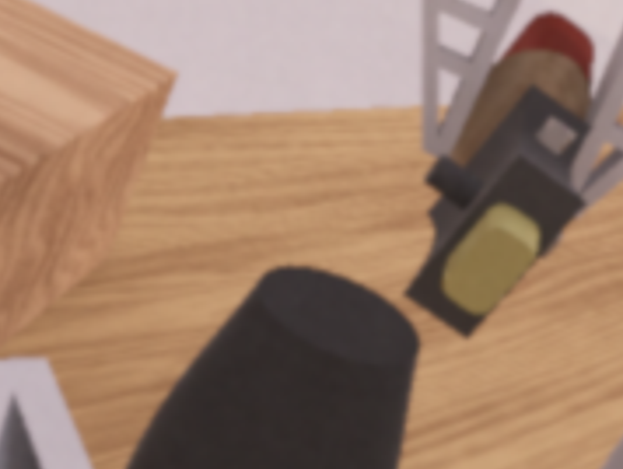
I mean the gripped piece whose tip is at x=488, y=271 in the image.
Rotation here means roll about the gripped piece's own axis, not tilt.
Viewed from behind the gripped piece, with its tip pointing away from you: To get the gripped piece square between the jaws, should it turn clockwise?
Yes

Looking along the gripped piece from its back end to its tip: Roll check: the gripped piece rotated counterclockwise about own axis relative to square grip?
Yes

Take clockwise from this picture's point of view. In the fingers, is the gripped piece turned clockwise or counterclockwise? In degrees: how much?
13 deg clockwise

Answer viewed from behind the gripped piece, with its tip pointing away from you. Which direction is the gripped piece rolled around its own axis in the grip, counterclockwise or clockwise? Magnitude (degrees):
13 deg counterclockwise
